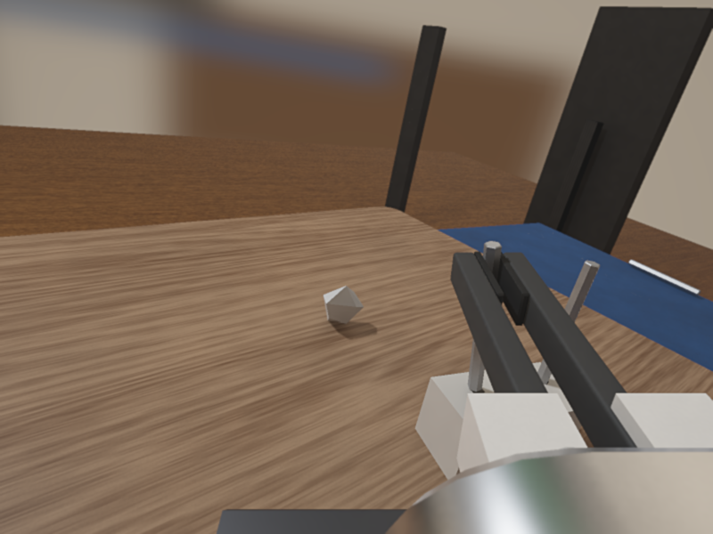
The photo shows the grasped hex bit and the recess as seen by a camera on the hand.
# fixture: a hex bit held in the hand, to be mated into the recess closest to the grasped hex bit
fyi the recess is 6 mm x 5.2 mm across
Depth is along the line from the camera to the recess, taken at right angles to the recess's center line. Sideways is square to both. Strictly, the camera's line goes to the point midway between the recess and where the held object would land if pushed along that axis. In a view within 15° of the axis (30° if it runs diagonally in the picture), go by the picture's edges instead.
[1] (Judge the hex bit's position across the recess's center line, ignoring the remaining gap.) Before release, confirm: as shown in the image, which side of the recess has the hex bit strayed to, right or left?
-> Left

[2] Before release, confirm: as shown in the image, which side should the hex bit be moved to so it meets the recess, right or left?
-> Right

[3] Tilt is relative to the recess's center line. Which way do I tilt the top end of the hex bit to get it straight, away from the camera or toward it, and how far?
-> Away from the camera, 7 degrees

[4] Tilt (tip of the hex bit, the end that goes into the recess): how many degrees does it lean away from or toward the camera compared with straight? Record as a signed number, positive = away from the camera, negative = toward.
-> 7°

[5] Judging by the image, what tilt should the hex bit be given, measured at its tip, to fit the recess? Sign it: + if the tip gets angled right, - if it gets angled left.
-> -9°

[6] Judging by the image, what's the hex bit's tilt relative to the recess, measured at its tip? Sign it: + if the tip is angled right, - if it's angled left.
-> 9°

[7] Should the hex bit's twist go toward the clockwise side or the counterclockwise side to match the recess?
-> counterclockwise
